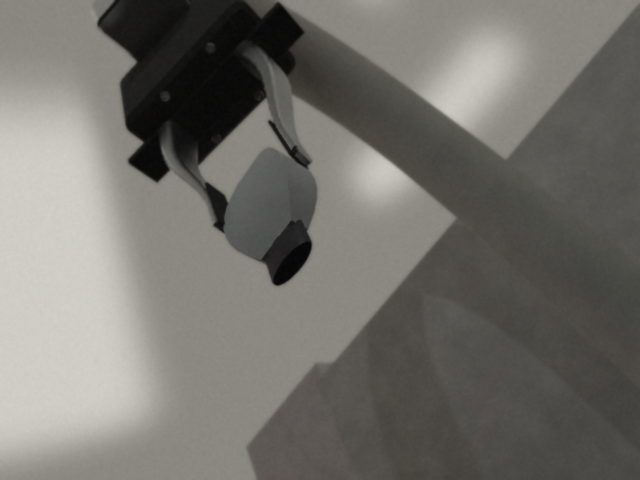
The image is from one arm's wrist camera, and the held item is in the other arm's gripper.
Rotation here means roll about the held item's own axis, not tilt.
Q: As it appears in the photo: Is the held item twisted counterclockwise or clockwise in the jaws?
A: Counterclockwise
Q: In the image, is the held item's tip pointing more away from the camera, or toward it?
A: Toward
